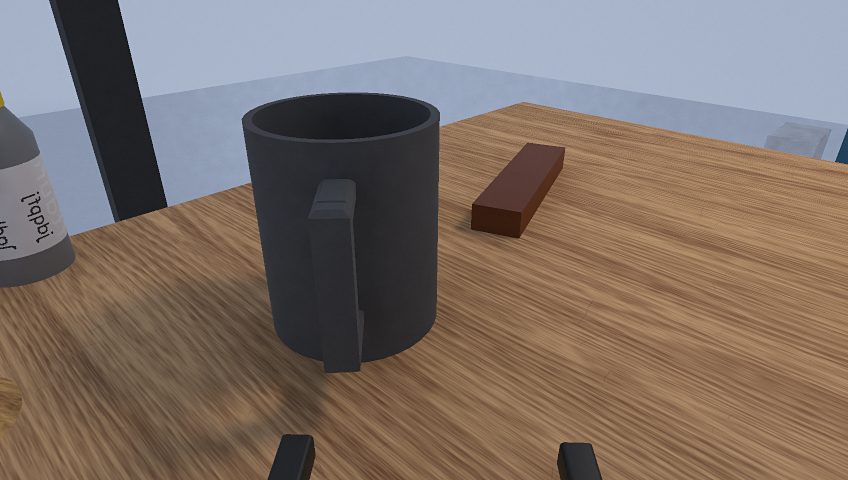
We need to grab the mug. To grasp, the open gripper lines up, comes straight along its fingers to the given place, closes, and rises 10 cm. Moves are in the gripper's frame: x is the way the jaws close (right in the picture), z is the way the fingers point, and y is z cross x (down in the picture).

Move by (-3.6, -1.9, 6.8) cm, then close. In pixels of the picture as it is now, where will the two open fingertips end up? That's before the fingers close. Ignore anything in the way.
(249, 250) and (424, 253)

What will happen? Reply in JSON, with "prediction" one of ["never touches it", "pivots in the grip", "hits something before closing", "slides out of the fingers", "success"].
{"prediction": "success"}

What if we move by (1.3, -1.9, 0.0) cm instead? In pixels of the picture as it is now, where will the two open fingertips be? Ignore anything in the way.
(360, 391) and (621, 398)
